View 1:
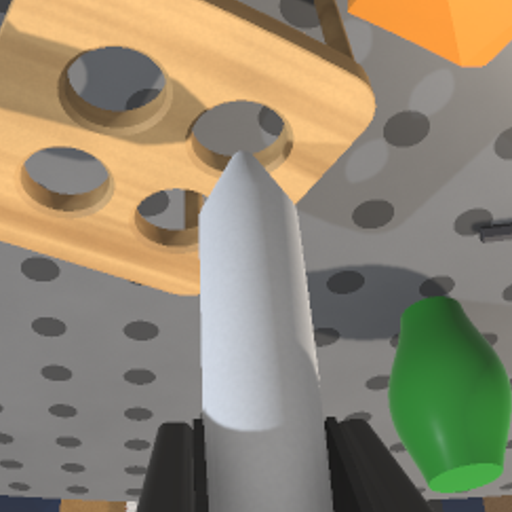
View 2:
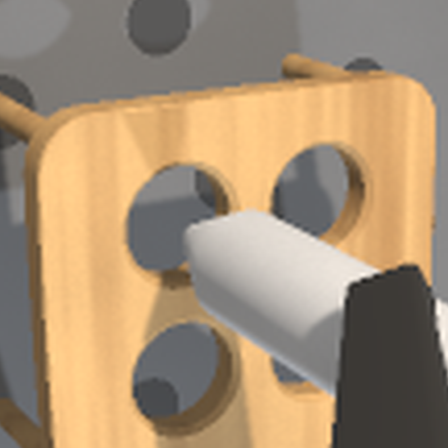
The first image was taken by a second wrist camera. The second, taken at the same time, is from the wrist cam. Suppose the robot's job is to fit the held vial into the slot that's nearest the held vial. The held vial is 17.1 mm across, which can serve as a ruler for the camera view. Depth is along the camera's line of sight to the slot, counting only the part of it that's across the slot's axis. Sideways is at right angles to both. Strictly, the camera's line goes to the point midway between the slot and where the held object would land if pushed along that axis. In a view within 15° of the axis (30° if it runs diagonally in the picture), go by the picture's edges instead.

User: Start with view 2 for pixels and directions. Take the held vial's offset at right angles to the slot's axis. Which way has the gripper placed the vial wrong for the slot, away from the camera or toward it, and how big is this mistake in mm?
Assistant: Toward the camera, 0.6 mm.
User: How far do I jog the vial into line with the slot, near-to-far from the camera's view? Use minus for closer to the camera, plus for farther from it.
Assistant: +0.6 mm
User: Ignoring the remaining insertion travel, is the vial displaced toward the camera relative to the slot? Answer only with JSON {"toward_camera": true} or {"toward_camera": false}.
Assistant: {"toward_camera": true}
